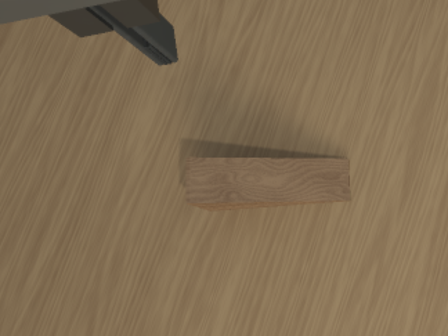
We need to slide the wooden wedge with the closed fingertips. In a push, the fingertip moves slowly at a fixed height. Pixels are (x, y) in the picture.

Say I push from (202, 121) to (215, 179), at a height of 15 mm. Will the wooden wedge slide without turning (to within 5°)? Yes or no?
No
